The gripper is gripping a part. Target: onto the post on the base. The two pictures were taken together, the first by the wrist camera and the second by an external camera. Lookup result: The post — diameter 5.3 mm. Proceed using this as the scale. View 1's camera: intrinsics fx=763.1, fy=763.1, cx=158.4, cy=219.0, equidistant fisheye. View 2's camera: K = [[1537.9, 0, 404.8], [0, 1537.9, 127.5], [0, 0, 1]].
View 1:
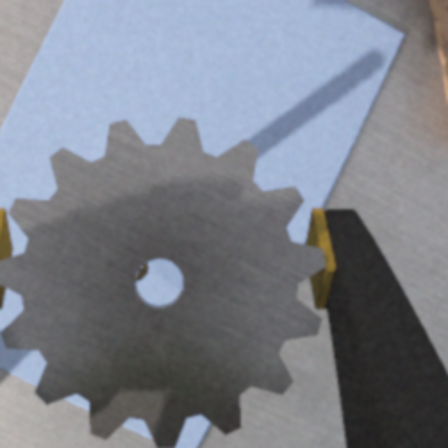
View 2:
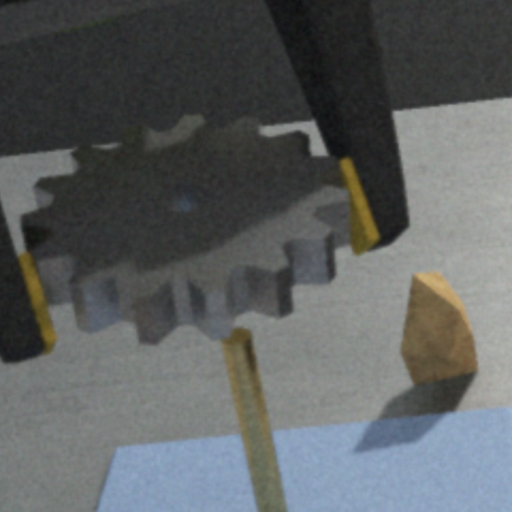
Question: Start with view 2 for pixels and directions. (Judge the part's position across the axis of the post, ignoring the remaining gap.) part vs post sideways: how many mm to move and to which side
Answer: 4 mm, right
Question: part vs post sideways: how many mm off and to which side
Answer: 4 mm, left
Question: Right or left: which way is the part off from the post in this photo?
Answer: It's off to the left.
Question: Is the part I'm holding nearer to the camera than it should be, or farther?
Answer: It's nearer than it should be.
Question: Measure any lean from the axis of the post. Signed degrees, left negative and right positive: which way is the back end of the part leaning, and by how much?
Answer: +4°
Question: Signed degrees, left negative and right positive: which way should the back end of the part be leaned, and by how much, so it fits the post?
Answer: -4°
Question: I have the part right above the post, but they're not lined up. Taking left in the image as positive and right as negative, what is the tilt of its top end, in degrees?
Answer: -4°
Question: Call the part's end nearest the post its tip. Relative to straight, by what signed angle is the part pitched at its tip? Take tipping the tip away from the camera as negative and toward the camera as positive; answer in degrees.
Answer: -8°
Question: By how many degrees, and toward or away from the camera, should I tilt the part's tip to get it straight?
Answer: 8 degrees, toward the camera.
